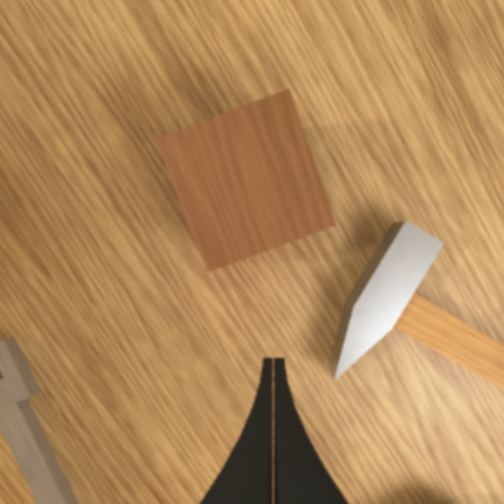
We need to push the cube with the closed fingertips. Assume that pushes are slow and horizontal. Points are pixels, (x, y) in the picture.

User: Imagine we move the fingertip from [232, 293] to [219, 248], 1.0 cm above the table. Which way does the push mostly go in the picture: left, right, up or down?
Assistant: up

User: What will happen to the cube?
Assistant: It slides, and turns clockwise by about 15° (seen from above).
